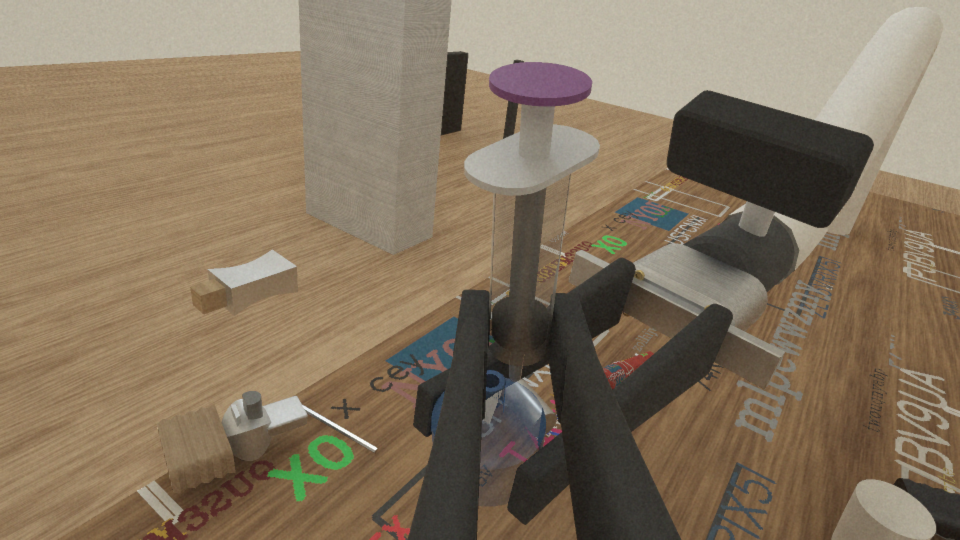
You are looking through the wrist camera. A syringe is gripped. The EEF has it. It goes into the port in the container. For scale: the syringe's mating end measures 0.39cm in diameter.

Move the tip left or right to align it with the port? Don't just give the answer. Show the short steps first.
Tip at [515, 377], port at [490, 380]
Gap along the axis ≈ 0.2 mm
Pushed straight in, it lands at [515, 378]
Its miss has a component of 24.4 px right
Scale that way ≈ 3.68 px/mm
Offset = 24.4 / 3.68 = 6.6 mm
Final answer: left
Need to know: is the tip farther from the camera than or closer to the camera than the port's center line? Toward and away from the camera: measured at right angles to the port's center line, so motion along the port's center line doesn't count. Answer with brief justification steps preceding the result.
Tip at [515, 377], port at [490, 380]
Gap along the axis ≈ 0.2 mm
Pushed straight in, it lands at [515, 378]
Its miss has a component of 4.5 px farther from the camera
Scale that way ≈ 2.79 px/mm
Offset = 4.5 / 2.79 = 1.6 mm
Final answer: farther
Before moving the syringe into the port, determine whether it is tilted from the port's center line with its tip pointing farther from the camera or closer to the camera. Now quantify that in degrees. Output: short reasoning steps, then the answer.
If it were straight, the syringe would be seen about 42° from end-on
It's seen about 41° from end-on
Its tail end leans 42 - 41 = 1° closer to the camera, so its tip points farther from the camera
Final answer: farther, 1°
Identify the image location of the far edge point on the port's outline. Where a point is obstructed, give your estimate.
[491, 374]
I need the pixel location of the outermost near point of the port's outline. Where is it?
[489, 387]
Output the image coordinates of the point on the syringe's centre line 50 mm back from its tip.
[528, 224]
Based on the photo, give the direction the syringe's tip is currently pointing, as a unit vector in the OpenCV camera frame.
[-0.02, 0.79, 0.61]
